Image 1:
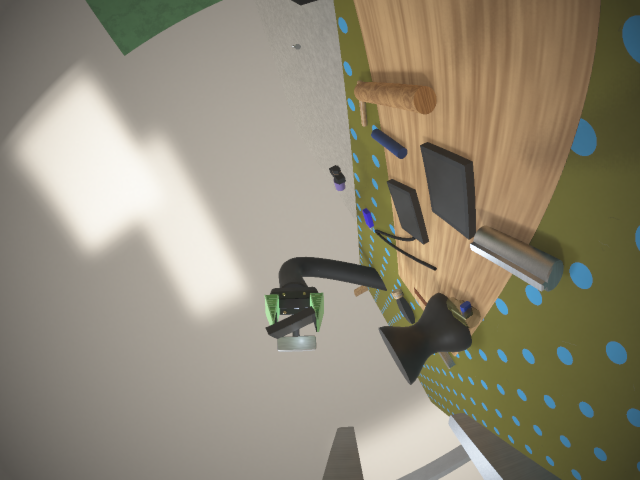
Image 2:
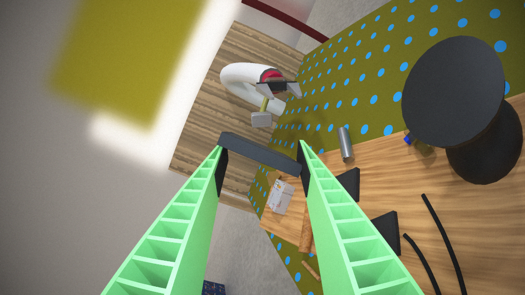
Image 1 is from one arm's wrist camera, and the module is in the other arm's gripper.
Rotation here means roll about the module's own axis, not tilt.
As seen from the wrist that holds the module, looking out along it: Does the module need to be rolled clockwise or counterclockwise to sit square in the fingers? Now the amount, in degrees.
counterclockwise, 23°
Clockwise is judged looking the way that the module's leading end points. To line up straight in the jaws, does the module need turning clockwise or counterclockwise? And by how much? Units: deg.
counterclockwise, 23°
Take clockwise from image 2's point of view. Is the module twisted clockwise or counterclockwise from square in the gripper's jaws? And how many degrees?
clockwise, 23°
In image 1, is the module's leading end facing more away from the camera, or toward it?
toward
